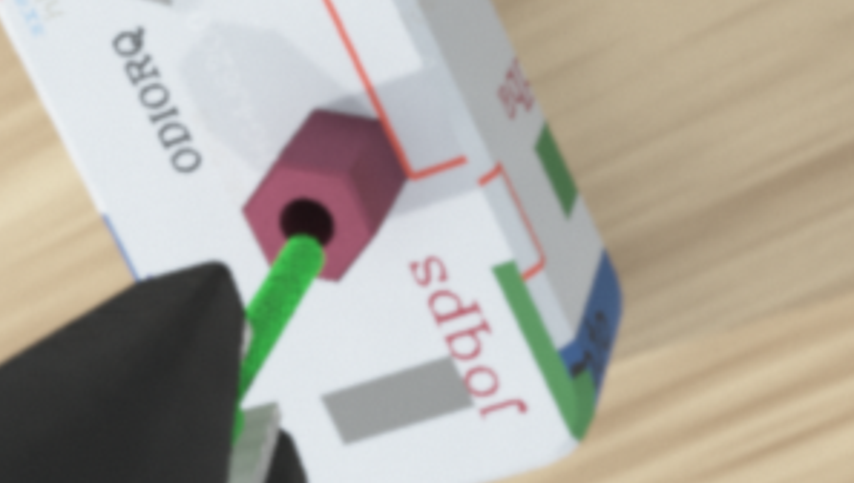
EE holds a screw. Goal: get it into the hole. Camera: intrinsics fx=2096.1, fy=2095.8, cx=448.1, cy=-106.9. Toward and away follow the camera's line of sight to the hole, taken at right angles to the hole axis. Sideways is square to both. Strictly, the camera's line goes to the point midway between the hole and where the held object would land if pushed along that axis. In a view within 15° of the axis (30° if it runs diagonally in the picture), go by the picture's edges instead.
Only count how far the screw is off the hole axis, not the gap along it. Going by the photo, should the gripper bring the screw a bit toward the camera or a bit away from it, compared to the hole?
A bit away from the camera, 2 mm.
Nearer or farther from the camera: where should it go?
farther
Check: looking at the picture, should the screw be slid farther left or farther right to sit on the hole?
Farther left
